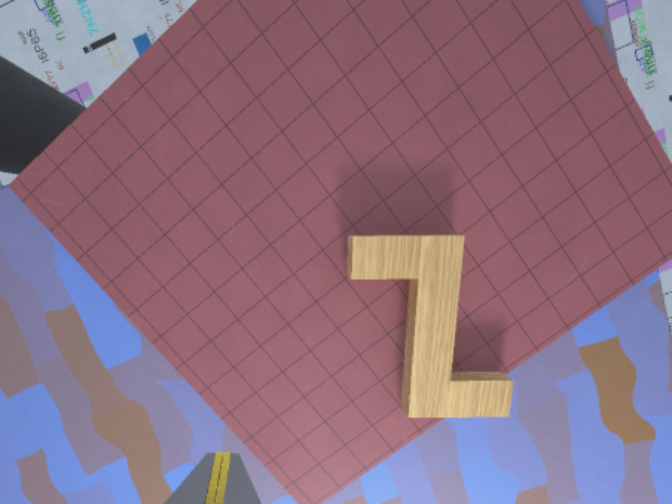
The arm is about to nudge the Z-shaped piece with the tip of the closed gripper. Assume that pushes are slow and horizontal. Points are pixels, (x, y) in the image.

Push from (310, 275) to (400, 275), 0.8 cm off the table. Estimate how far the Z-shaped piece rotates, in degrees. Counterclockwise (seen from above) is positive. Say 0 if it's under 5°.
-17
